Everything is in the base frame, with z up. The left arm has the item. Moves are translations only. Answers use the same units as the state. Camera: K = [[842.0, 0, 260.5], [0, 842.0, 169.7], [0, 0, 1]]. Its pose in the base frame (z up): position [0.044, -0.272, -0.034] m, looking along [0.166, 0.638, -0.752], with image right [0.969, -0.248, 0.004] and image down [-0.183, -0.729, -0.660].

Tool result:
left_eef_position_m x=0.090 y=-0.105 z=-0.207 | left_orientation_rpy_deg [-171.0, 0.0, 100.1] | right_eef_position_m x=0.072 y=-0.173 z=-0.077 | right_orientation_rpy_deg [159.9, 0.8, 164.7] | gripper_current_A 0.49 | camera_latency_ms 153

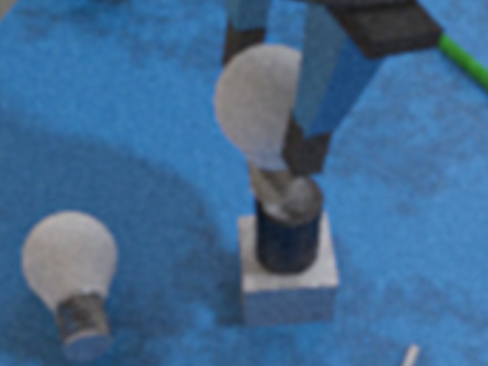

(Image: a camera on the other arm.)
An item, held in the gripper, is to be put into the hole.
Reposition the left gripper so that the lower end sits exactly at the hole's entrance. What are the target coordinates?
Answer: x=0.093 y=-0.109 z=-0.209
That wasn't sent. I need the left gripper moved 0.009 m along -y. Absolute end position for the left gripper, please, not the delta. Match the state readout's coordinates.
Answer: x=0.090 y=-0.114 z=-0.207
